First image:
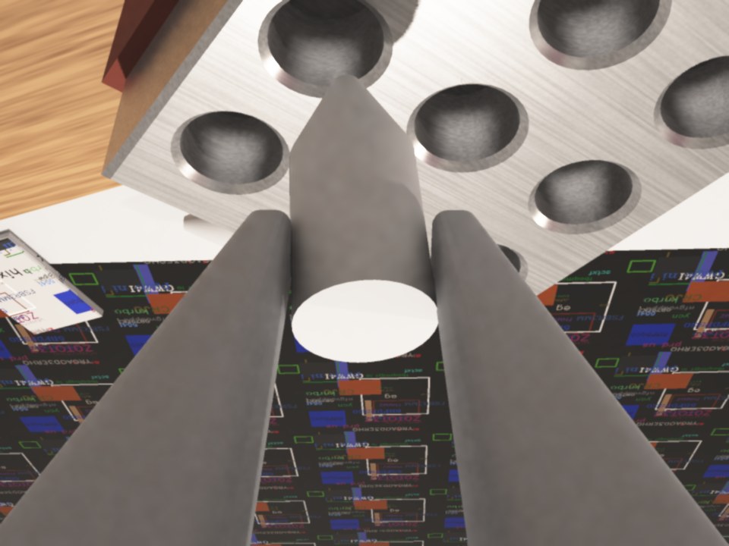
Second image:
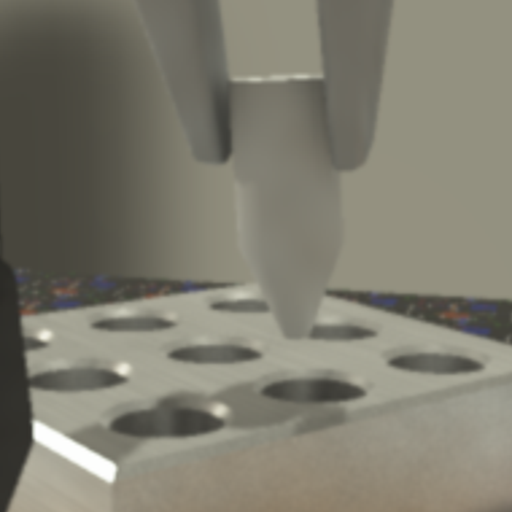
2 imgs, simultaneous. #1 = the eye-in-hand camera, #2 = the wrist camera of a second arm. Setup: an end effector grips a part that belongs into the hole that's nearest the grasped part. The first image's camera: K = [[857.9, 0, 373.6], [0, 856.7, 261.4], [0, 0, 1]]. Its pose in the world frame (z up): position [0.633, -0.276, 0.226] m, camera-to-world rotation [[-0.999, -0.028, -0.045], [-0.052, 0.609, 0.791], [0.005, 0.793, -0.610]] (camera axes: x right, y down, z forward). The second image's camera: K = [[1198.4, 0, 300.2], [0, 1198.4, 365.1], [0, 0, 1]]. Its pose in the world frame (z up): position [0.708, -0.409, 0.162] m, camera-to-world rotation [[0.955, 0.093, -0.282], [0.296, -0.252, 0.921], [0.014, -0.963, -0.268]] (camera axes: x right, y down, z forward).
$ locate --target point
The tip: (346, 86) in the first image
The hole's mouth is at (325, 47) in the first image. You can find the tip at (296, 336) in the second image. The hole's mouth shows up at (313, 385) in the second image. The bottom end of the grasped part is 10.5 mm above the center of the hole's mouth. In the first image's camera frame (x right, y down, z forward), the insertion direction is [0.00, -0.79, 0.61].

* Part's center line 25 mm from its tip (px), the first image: (353, 180)
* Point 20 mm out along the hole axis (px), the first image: (322, 116)
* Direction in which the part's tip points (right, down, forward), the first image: [-0.07, -0.79, 0.61]
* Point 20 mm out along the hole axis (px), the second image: (315, 296)
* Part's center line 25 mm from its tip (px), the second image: (290, 223)
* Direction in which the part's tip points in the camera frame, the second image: [0.05, 0.97, 0.25]
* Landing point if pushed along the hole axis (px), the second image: (295, 382)
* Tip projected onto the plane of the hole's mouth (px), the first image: (347, 51)
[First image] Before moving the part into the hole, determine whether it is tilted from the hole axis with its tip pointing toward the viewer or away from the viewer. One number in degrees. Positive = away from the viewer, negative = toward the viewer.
0
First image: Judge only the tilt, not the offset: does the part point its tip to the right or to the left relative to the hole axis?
Left
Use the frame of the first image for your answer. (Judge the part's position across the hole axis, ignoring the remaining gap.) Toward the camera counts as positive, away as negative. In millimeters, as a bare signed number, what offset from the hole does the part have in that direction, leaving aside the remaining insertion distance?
-1
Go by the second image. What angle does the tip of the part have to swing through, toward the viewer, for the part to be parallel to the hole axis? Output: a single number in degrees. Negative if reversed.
-1
